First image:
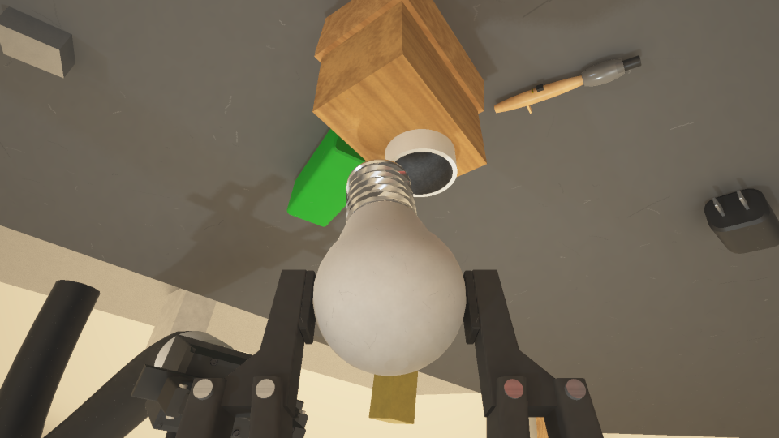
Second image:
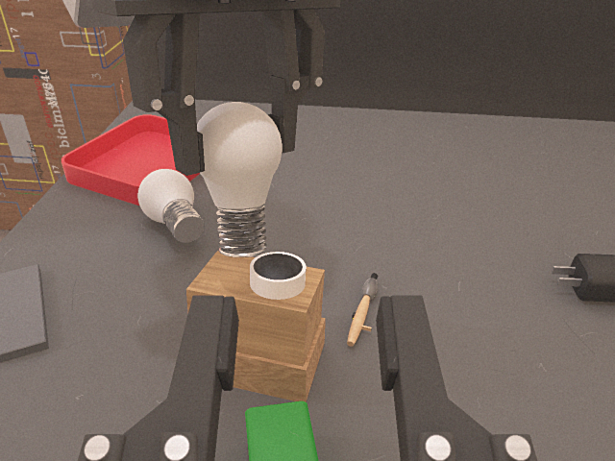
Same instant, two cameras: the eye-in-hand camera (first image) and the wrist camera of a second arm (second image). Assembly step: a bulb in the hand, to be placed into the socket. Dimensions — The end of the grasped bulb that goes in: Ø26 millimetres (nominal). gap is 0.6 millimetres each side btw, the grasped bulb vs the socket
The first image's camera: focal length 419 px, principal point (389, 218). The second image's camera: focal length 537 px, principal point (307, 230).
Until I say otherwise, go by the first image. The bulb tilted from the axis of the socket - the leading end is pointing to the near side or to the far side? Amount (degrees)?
far side, 12°
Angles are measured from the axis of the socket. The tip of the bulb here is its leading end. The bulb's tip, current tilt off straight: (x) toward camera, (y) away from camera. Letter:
y
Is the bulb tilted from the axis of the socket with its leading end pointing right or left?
left
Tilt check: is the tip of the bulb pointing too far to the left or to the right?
left
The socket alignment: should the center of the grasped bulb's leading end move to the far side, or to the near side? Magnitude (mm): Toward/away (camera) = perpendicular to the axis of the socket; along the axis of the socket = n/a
far side, 8 mm
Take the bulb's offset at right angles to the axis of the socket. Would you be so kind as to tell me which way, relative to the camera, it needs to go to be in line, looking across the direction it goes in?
Away from the camera
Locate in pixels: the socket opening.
(420, 174)
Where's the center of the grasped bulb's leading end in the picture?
(378, 184)
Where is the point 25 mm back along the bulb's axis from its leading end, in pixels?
(382, 227)
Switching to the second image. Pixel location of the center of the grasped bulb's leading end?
(242, 250)
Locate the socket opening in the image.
(278, 266)
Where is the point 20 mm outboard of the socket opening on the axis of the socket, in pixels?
(278, 234)
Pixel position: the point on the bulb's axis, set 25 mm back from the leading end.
(240, 204)
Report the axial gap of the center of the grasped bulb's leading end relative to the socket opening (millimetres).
12 mm
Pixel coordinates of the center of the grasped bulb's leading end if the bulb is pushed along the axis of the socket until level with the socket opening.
(243, 270)
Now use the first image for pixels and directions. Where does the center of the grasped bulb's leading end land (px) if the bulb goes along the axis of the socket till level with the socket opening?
(379, 161)
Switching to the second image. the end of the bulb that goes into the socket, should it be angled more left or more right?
left
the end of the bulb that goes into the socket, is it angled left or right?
right
